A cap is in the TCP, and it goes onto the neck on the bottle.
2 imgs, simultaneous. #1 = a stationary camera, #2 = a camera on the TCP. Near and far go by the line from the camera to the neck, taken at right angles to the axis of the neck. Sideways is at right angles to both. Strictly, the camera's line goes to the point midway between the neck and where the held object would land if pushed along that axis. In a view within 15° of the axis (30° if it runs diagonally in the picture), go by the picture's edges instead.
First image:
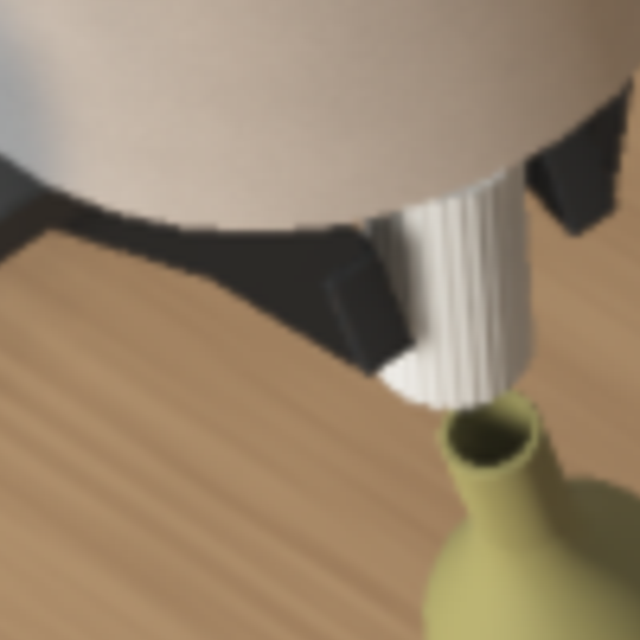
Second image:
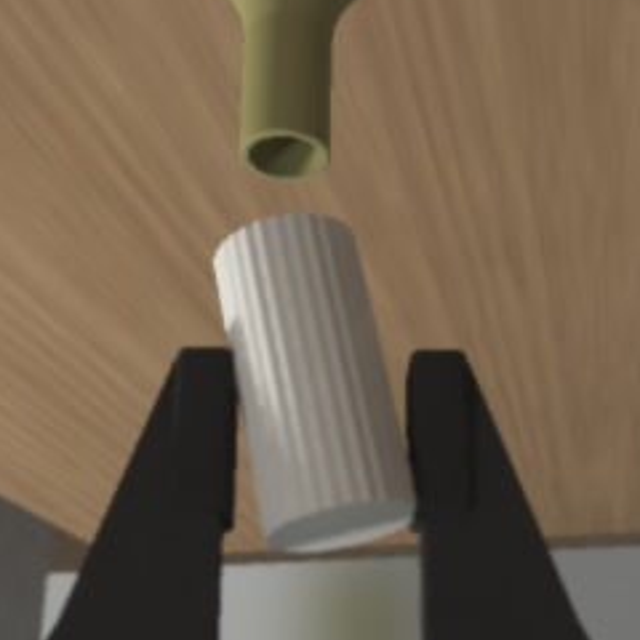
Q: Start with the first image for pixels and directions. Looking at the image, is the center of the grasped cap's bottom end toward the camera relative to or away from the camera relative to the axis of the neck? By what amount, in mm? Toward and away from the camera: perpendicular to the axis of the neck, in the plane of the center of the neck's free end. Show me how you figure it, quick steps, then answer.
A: The first image: leading end at (453, 346), neck at (490, 430)
The second image: leading end at (285, 252), neck at (284, 157)
Let g be the gap along the axis, d the offset away from the first image's camera, and s the offset to the right in the first image
s ≈ -0.1 mm
In the first image it looks 8.7 mm out along the axis: 0.53 g + 0.85 d = 8.7
In the second image it looks 9.7 mm out along the axis: 0.84 g - 0.54 d + 0.12 s = 9.7
Solving: g = 13.0 mm, d = 2.2 mm
=> 2.2 mm away

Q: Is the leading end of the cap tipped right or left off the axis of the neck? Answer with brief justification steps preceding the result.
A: Leading end at (453, 346)
20 mm back along its center line: (443, 211)
If it were straight, that would be at (407, 236)
The difference has a component of 42.5 px right
At about 10.99 px/mm, that's 42.5 / 10.99 = 3.9 mm
Its tail end leans asin(3.9 / 20) = 11° that way, so its leading end points left
=> left
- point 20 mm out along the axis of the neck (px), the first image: (446, 325)
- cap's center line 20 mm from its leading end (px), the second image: (321, 426)
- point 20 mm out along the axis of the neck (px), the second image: (279, 321)
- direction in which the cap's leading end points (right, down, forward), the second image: [-0.21, -0.92, 0.34]
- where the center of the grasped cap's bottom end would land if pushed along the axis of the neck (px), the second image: (288, 146)
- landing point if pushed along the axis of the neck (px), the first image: (481, 414)
